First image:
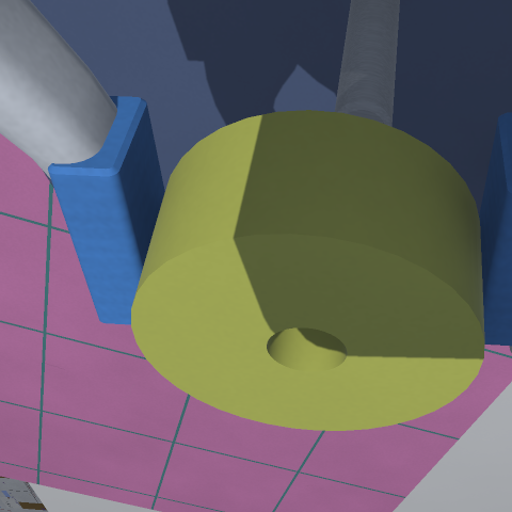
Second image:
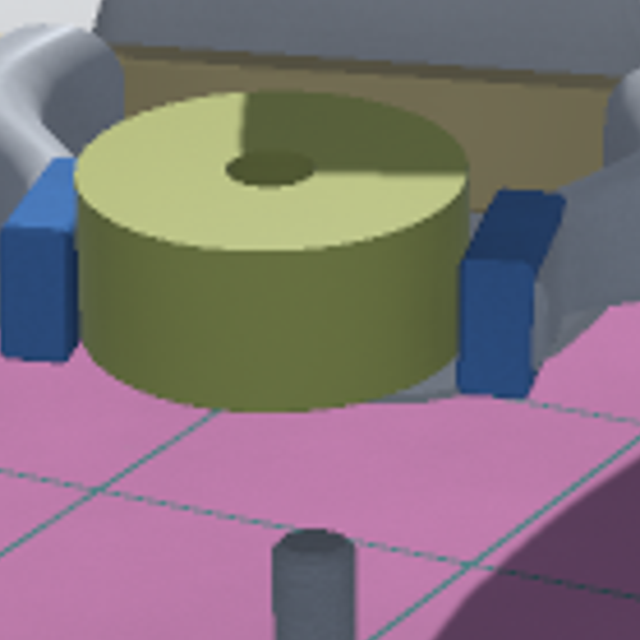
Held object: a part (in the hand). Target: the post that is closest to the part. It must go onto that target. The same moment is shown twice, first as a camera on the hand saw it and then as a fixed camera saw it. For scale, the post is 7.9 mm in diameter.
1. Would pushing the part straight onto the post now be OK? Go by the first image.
Not yet. Tilt the part's rear end 5° toward the viewer, pivoting on its leading end. Shift the part 3 mm to the right. Then slide it straight on.
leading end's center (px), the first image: [320, 233]
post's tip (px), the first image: [361, 130]
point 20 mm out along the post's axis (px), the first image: [350, 233]
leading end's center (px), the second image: [275, 328]
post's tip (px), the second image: [314, 541]
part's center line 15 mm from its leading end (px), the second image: [271, 179]
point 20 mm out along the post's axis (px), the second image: [311, 338]
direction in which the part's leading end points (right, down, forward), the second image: [0.04, 0.94, 0.35]
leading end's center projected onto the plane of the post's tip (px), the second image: [278, 537]
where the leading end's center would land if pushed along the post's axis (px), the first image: [336, 126]
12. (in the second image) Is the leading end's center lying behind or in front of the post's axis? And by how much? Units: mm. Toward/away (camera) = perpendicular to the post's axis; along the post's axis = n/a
behind, 1 mm
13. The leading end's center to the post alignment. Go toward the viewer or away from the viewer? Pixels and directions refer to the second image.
toward
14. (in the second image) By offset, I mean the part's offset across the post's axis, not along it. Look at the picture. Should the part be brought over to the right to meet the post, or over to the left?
right
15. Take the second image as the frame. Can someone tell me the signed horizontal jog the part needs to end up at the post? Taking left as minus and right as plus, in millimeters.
+3 mm
